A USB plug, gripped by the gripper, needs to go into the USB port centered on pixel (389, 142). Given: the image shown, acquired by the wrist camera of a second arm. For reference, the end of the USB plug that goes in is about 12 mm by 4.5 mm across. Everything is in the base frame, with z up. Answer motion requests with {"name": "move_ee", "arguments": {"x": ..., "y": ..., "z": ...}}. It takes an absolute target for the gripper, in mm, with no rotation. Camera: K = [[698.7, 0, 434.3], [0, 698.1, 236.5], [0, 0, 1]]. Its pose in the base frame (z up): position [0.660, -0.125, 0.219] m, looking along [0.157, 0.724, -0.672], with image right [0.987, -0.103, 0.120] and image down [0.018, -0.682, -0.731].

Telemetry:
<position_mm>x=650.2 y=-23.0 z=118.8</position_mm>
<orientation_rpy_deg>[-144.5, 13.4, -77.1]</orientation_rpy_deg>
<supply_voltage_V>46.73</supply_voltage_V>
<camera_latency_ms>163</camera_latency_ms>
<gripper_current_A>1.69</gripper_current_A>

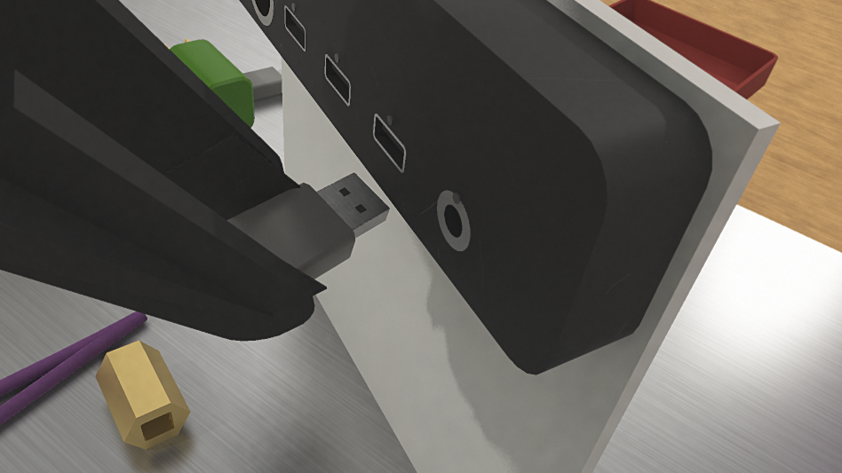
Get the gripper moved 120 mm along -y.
{"name": "move_ee", "arguments": {"x": 650.2, "y": -143.0, "z": 118.8}}
